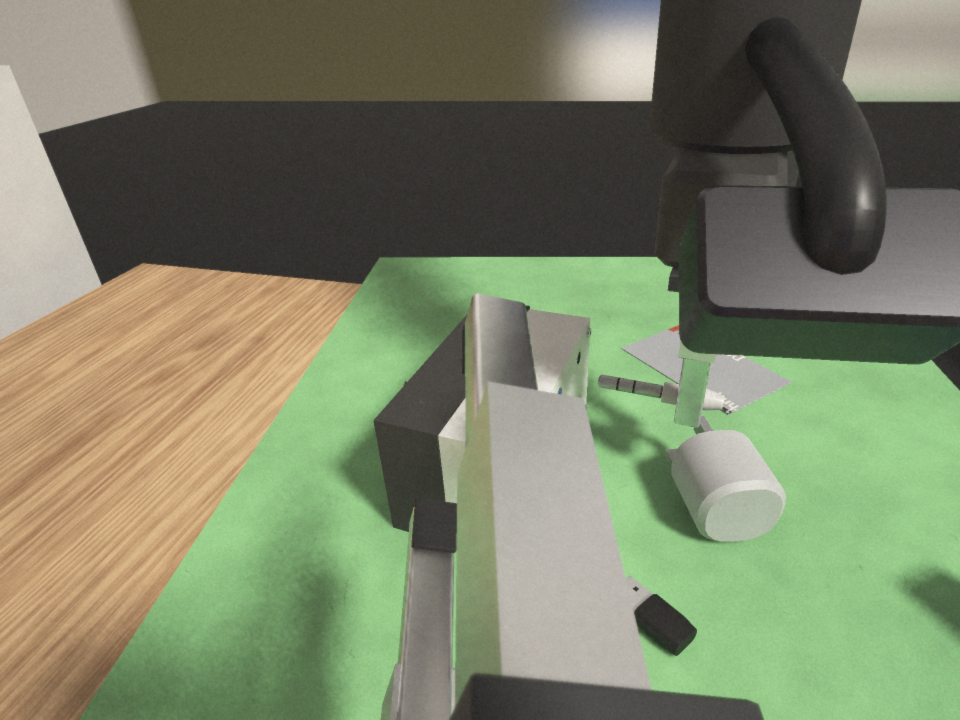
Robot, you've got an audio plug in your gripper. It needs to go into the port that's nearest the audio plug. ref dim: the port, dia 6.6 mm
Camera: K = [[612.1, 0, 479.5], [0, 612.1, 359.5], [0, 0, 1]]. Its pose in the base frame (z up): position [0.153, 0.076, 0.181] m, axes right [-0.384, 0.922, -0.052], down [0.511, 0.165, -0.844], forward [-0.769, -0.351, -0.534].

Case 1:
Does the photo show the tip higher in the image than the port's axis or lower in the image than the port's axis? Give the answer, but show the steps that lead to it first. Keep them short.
Tip at [598, 380], port at [578, 357]
Gap along the axis ≈ 12.0 mm
Pushed straight in, it lands at [574, 376]
Its miss has a component of 18.7 px toward the bottom of the picture
Scale that way ≈ 2.05 px/mm
Offset = 18.7 / 2.05 = 9.1 mm
=> lower

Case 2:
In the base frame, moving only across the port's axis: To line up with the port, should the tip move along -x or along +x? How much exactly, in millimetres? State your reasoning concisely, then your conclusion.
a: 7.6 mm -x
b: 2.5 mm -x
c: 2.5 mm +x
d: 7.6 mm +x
Move toward the bottom of the picture ≈ -9.2 mm, along [0.56, 0.00, -0.83]
Move to the far side ≈ 2.9 mm, along [-0.83, 0.00, -0.56]
x: -9.2 × 0.56 + 2.9 × -0.83 = -7.6 mm
=> a

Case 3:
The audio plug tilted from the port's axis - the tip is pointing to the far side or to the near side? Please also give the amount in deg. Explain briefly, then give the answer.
If it were straight, the audio plug would be seen about 81° from end-on
It's seen about 80° from end-on
Its back end leans 81 - 80 = 1° to the near side, so its tip points to the far side
=> far side, 1°

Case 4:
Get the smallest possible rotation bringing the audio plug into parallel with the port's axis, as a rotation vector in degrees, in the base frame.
[0, 0, 0]

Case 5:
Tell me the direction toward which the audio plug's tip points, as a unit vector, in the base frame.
[0.00, -1.00, 0.00]

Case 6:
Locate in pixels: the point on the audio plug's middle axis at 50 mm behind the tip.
[708, 400]

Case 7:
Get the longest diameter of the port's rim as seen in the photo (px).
13 px

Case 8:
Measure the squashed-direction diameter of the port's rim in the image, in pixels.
3 px

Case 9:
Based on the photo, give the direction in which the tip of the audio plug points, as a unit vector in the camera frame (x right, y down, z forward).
[-0.92, -0.17, 0.35]

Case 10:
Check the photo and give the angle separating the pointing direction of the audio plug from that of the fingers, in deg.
90°
